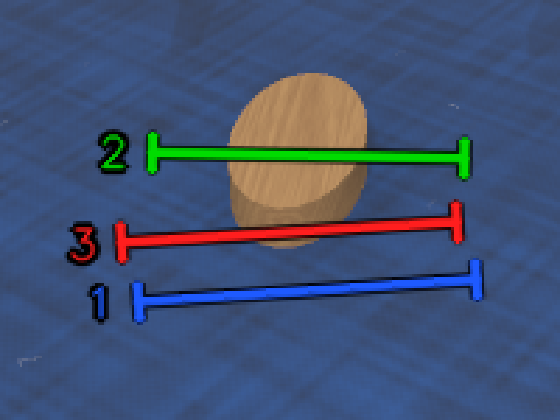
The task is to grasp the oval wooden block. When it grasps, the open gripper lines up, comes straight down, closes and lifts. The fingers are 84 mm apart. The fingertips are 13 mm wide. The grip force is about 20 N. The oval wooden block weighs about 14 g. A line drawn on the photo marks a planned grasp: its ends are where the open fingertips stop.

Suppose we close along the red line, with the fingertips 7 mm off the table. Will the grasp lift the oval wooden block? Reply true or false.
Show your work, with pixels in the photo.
Open fingertips: (121, 242) and (456, 221)
Way in: clear.
The fingers overlap it by 6 mm from their tips.
They meet a corner or a slope.
That's too steep for friction to hold.
Answer: false
